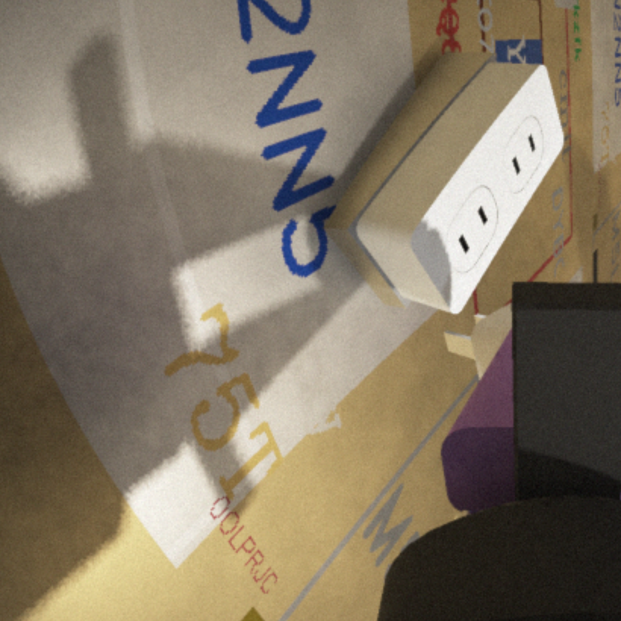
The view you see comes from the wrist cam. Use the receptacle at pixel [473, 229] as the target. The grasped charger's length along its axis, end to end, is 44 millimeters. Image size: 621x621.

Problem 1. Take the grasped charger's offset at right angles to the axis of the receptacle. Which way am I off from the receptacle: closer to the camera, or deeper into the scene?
Closer to the camera.
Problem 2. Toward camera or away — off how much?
5.9 mm toward the camera.
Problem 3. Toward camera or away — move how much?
5.9 mm away from the camera.
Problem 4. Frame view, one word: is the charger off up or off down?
down
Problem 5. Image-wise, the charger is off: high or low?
Low
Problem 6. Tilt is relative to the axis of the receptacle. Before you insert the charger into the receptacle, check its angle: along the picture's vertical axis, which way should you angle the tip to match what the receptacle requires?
Up
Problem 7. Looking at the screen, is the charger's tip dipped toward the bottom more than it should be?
Yes
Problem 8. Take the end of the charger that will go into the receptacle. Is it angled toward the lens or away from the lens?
Away from the lens
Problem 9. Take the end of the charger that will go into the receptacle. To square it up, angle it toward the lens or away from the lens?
Toward the lens
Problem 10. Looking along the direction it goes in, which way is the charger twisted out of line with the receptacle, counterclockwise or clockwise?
It's twisted 31° clockwise out of line.
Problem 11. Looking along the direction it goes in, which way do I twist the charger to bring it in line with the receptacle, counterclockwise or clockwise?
Twist it 31° counterclockwise.
